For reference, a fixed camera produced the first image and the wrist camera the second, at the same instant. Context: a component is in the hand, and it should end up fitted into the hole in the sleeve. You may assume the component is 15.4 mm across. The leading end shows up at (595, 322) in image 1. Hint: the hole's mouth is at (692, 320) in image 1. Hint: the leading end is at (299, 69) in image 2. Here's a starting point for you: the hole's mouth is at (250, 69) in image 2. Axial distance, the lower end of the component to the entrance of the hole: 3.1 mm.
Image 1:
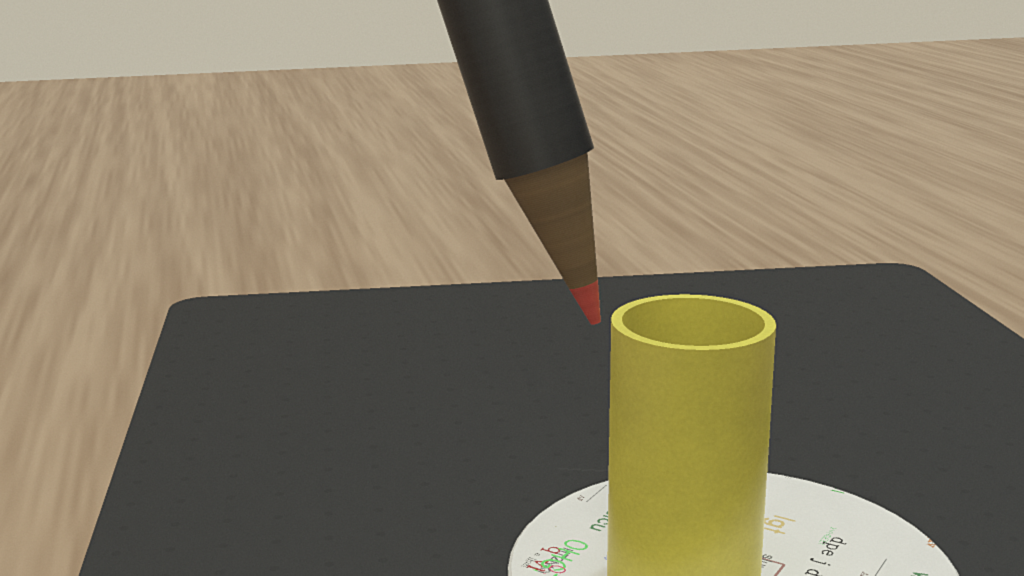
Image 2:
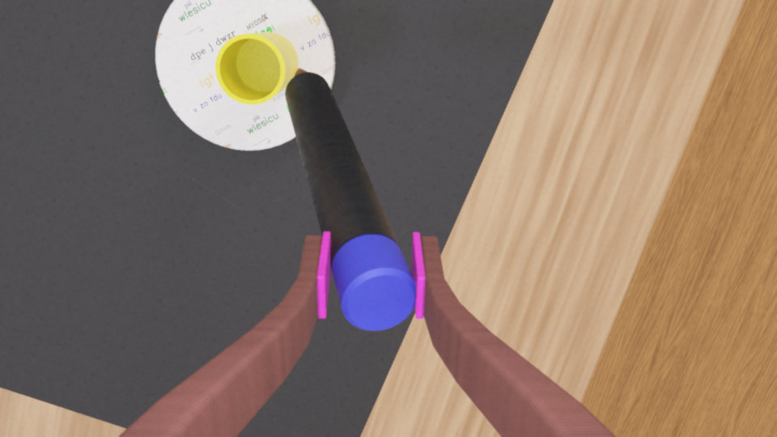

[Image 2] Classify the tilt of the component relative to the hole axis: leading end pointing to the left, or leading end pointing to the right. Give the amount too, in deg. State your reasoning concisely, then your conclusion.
Leading end at (299, 69)
50 mm back along its center line: (317, 122)
If it were straight, that would be at (281, 80)
The difference has a component of 33.4 px to the right
At about 3.3 px/mm, that's 33.4 / 3.3 = 10.1 mm
Its tail end leans asin(10.1 / 50) = 12° that way, so its leading end points to the left
Answer: Left, 12°

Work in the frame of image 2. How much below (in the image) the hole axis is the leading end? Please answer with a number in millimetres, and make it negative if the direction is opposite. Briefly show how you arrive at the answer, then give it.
Leading end at (299, 69), hole at (250, 69)
Gap along the axis ≈ 3.1 mm
Pushed straight in, it lands at (300, 69)
Its miss has a component of 0.5 px toward the top of the picture
Scale that way ≈ 2.73 px/mm
Offset = 0.5 / 2.73 = 0.2 mm
Answer: -0.2

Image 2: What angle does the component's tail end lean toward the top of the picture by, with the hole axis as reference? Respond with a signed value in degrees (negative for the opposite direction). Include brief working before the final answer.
Leading end at (299, 69)
50 mm back along its center line: (317, 122)
If it were straight, that would be at (281, 80)
The difference has a component of 42.3 px toward the bottom of the picture
At about 3.32 px/mm, that's 42.3 / 3.32 = 12.7 mm
Its tail end leans asin(12.7 / 50) = 15° that way, so its leading end points toward the top of the picture
Answer: -15

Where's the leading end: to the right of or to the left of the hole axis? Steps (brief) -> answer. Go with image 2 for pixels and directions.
Leading end at (299, 69), hole at (250, 69)
Gap along the axis ≈ 3.1 mm
Pushed straight in, it lands at (300, 69)
Its miss has a component of 50.1 px to the right
Scale that way ≈ 2.68 px/mm
Offset = 50.1 / 2.68 = 18.7 mm
Answer: Right
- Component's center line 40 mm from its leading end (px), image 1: (514, 69)
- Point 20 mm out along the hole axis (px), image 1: (697, 199)
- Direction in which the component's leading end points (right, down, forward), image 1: [0.31, 0.93, 0.18]
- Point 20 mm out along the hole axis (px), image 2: (240, 73)
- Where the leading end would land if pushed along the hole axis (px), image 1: (595, 342)

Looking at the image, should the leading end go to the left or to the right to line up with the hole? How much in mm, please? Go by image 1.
Right, 15.1 mm

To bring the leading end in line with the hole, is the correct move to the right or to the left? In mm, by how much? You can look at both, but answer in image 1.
Right, 15.1 mm
